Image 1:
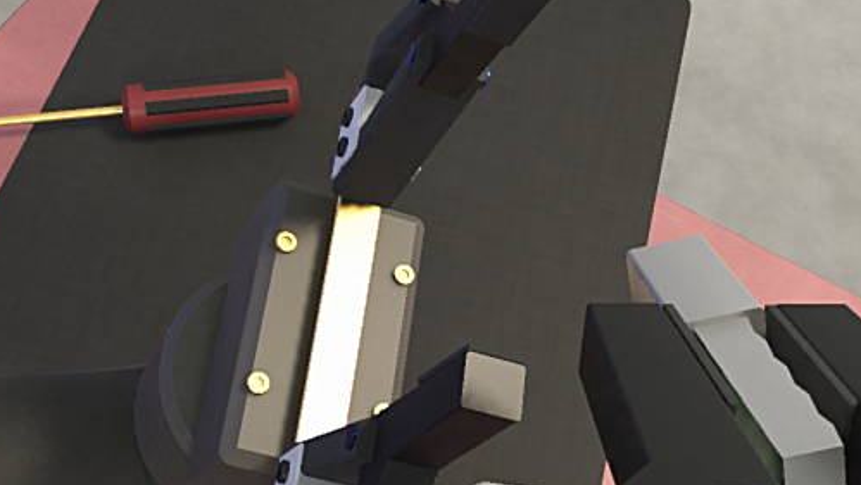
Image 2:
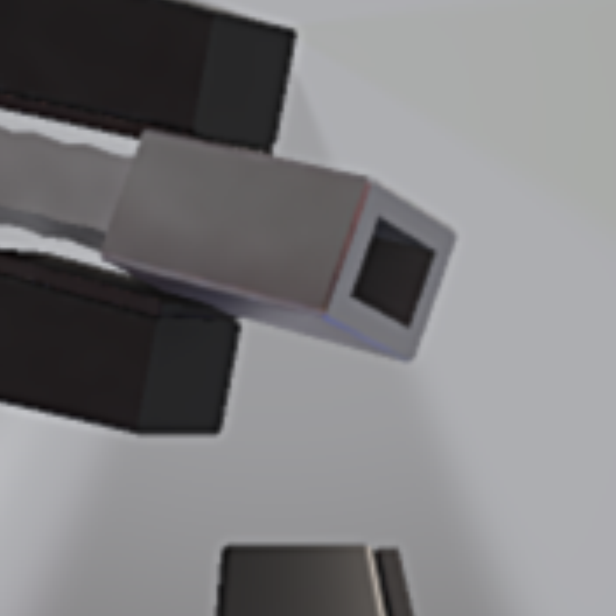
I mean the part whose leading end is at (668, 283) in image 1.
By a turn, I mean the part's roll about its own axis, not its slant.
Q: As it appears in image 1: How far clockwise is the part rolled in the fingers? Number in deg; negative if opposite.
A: -14

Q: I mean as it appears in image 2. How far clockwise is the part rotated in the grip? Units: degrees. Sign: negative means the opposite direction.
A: +14

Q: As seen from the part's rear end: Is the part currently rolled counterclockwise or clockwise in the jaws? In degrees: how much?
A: 14 deg counterclockwise

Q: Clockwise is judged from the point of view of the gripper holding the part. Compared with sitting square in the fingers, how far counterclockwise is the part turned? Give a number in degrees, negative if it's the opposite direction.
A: +14
